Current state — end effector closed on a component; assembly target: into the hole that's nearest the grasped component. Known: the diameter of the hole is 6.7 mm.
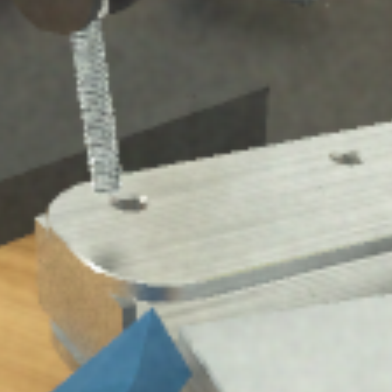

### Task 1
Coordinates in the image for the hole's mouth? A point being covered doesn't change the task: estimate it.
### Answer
(129, 202)
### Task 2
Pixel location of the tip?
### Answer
(108, 189)
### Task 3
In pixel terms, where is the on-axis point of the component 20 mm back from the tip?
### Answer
(94, 93)
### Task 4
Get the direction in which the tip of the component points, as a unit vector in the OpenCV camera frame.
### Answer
[0.06, 0.81, 0.59]
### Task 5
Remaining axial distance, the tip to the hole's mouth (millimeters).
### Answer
7.3 mm
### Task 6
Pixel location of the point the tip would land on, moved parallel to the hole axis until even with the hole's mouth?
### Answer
(108, 222)
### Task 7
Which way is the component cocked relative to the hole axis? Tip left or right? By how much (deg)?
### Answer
7° right
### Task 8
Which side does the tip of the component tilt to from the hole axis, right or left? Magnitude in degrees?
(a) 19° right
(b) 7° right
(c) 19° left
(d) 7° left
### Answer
b
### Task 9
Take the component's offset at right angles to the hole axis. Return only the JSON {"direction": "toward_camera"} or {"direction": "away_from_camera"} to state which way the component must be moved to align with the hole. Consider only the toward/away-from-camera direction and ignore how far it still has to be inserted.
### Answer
{"direction": "away_from_camera"}
